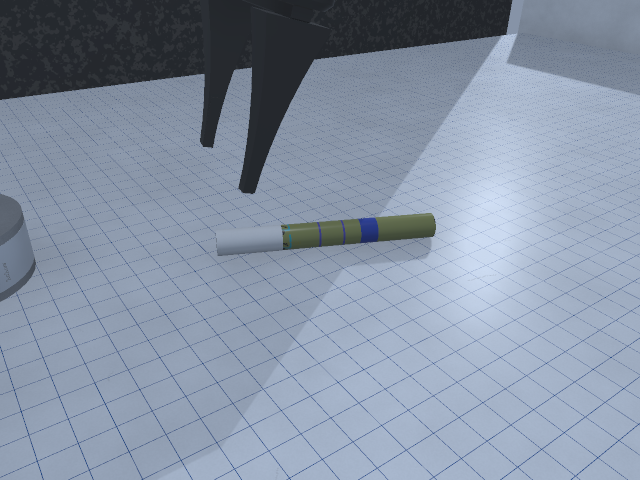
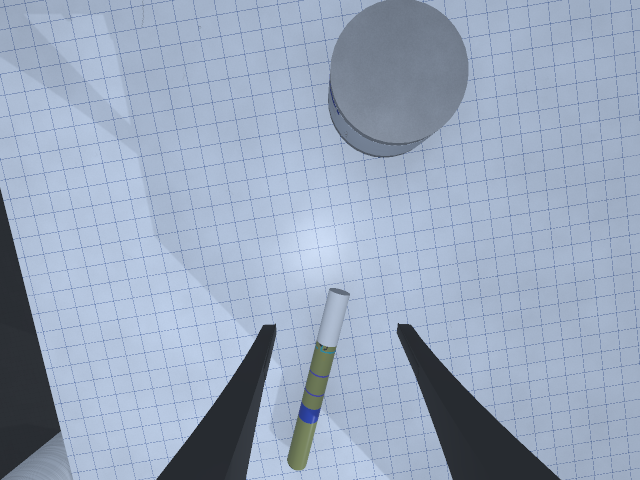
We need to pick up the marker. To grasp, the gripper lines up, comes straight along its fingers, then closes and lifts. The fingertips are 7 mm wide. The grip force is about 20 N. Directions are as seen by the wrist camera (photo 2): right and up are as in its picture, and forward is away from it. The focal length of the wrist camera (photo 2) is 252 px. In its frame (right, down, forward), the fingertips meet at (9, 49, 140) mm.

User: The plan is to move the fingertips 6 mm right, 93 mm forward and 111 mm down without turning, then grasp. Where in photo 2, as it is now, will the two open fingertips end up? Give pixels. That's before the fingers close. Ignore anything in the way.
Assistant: (300, 413) and (373, 412)

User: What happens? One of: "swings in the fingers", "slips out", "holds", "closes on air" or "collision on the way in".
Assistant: collision on the way in

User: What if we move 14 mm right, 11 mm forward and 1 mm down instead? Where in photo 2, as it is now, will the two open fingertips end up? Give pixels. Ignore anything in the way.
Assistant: (302, 323) and (415, 323)

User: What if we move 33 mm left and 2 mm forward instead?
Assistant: (217, 327) and (337, 327)

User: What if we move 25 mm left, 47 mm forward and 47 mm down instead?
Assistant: (254, 368) and (344, 368)

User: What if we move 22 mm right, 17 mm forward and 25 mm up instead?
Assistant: (317, 277) and (424, 277)
